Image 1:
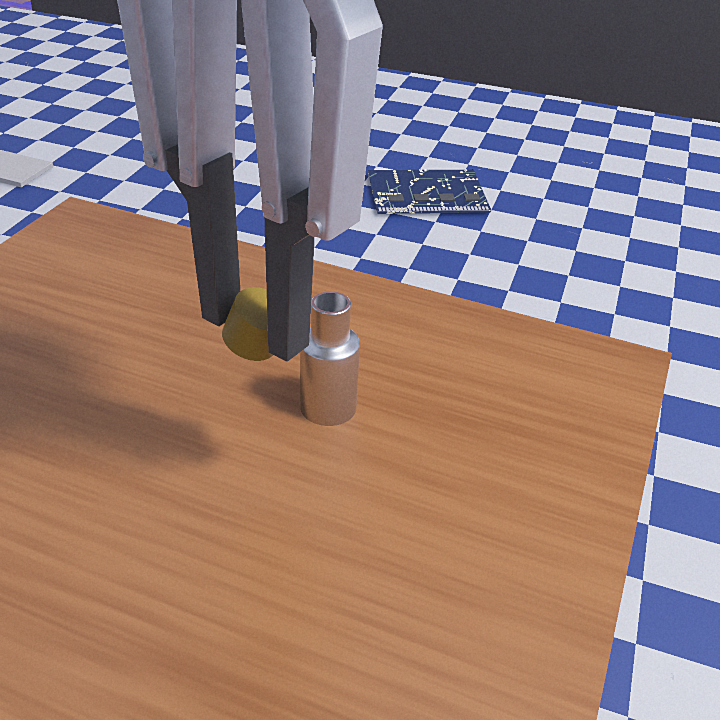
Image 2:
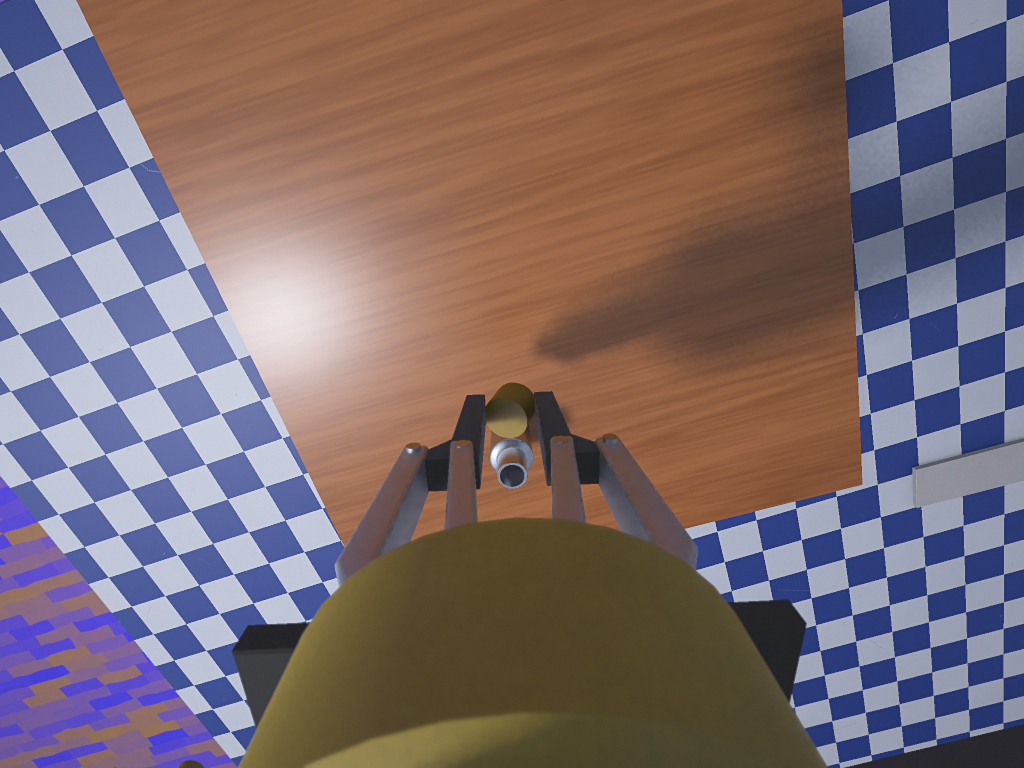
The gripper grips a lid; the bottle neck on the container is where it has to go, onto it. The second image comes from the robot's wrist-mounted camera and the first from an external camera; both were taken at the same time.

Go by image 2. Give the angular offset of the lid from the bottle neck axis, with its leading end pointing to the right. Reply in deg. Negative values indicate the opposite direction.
20
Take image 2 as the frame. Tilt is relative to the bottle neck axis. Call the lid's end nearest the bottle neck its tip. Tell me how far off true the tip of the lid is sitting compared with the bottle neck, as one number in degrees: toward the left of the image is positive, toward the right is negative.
-20°
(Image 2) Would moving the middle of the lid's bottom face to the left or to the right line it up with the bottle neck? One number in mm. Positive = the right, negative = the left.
-3.7
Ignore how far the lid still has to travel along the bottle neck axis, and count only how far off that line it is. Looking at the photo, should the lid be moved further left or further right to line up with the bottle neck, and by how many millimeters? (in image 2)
Further left, 3.7 mm
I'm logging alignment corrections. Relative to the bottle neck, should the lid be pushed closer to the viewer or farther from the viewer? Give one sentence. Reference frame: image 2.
It should be pushed farther from the viewer.
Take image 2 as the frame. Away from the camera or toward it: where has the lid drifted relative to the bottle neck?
Toward it
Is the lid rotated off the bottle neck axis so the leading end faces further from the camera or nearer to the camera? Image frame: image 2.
nearer
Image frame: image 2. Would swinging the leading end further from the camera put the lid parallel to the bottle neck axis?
yes
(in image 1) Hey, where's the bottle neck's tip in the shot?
[330, 302]
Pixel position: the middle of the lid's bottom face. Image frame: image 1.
[249, 339]
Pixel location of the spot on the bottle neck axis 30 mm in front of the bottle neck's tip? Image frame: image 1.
[332, 228]
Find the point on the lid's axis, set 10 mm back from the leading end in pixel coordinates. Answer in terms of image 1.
[259, 318]
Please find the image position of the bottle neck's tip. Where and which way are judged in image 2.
[512, 475]
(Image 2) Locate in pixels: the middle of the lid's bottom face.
[516, 401]
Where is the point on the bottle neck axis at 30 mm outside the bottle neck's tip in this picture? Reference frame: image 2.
[513, 513]
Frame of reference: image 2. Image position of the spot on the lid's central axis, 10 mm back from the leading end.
[508, 412]
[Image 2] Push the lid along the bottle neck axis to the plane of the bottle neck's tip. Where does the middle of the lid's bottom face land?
[516, 397]
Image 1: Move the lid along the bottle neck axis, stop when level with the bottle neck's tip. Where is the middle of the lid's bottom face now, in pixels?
[250, 351]
